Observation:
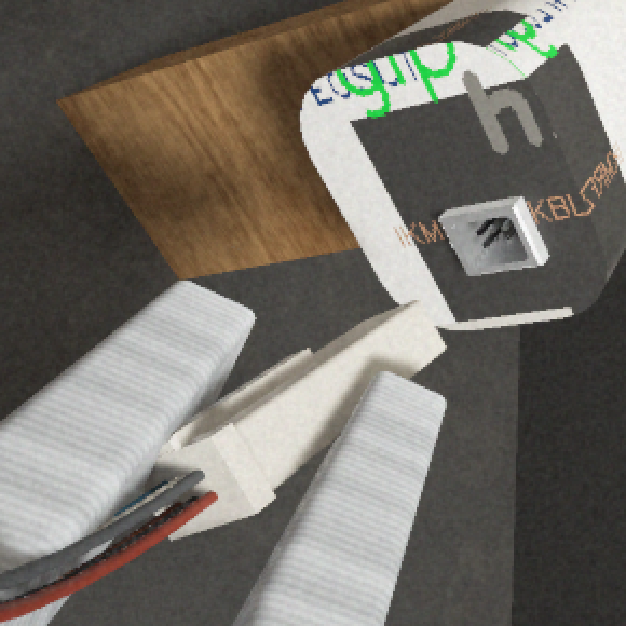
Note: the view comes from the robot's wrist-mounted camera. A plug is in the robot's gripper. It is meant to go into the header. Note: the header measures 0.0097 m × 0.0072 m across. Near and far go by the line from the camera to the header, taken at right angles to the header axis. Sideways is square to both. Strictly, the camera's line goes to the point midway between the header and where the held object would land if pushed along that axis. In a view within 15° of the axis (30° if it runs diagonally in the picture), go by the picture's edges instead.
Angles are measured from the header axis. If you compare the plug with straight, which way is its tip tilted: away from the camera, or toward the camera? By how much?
Away from the camera, 7 degrees
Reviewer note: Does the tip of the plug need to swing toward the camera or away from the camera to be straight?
The tip needs to swing 7° toward the camera.
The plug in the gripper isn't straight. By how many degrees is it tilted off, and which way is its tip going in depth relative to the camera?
7°, tip away from the camera
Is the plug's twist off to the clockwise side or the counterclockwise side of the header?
counterclockwise
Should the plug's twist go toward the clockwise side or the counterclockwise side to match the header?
clockwise
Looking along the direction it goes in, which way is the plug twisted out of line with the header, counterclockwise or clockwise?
It's twisted 11° counterclockwise out of line.
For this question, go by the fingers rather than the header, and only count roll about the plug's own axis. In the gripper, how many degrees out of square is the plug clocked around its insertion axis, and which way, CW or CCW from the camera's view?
29° CW
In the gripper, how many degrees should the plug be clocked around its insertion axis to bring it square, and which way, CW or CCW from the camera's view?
29° CCW
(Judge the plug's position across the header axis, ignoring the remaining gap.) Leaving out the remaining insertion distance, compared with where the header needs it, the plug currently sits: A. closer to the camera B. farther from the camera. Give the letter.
A
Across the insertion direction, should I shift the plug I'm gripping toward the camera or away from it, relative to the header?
I should shift it away from the camera.
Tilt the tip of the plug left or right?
Left
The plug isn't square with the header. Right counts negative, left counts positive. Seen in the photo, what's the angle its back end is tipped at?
10°
